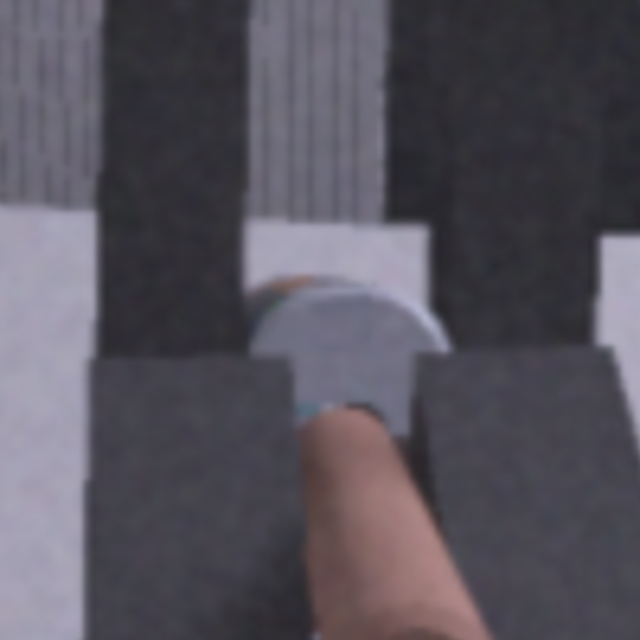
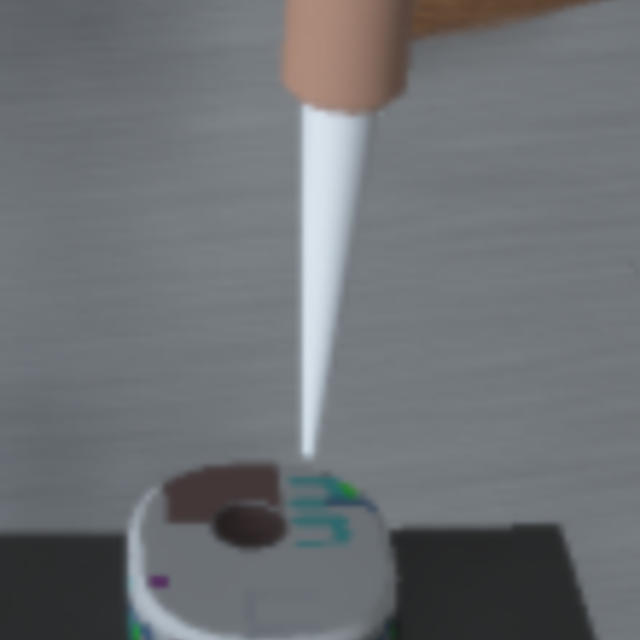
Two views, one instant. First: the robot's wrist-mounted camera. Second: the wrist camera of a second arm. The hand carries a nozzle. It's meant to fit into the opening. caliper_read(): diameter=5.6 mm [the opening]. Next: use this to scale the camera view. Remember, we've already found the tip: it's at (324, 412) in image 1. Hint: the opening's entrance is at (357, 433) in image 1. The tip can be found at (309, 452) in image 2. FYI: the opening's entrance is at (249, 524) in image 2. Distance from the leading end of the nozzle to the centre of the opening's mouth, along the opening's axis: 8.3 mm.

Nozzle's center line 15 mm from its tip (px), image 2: (327, 261)
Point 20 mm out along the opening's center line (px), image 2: (262, 290)
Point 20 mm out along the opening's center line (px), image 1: (378, 452)
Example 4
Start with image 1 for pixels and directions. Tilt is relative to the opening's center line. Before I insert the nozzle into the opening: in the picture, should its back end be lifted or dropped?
Lifted
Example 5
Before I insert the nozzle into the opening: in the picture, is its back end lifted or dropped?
Dropped
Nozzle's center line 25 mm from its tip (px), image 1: (338, 454)
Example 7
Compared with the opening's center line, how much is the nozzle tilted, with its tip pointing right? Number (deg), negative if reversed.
2
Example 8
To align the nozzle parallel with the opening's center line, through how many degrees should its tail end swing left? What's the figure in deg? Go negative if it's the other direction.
-2
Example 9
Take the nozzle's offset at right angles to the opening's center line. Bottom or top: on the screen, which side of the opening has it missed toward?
top
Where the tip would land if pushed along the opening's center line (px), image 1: (317, 405)
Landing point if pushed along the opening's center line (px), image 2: (302, 545)
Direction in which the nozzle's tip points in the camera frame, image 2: [-0.03, 0.92, 0.38]
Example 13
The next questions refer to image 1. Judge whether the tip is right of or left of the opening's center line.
Left
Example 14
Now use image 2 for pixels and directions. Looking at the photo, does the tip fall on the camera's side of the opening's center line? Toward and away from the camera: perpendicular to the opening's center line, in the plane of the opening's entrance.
Yes
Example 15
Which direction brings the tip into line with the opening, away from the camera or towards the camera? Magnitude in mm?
2.0 mm away
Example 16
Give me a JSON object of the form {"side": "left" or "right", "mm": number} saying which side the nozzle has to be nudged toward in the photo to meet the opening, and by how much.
{"side": "left", "mm": 3.8}
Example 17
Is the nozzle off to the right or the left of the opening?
It's off to the right.
